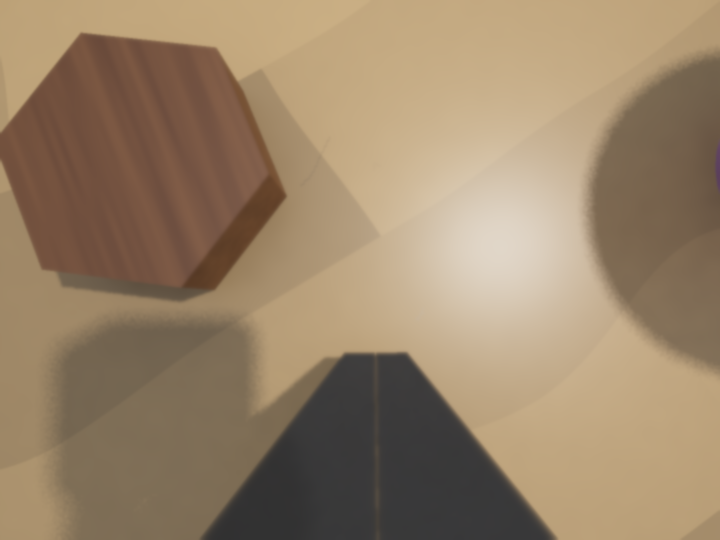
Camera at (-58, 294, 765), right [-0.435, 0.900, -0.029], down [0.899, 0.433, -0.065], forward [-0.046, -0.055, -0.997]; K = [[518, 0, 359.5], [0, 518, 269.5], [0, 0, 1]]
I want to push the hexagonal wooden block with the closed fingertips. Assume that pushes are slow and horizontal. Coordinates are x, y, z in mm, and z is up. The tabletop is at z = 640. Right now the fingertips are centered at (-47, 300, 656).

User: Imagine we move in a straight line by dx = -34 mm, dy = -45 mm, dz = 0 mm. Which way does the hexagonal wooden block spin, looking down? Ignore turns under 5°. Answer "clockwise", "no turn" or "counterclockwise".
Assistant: counterclockwise

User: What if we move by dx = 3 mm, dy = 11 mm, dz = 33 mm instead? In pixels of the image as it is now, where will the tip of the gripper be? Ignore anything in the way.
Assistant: (436, 442)

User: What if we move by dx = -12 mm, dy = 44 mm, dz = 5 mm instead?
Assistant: (608, 412)

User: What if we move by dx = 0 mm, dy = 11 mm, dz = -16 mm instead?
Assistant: (416, 376)
